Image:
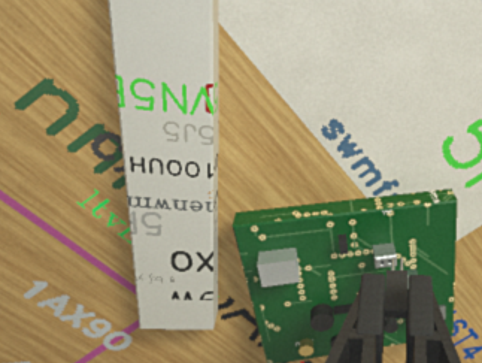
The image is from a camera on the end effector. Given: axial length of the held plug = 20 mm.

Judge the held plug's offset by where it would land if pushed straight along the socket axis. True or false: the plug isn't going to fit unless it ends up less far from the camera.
False

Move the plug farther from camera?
Yes

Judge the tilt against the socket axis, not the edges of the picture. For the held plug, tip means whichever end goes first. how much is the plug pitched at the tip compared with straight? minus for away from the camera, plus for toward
+7°

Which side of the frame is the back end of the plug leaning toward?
Left

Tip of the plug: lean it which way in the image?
Left

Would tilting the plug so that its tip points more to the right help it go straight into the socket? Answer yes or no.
no

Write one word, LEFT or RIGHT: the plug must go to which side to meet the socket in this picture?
LEFT
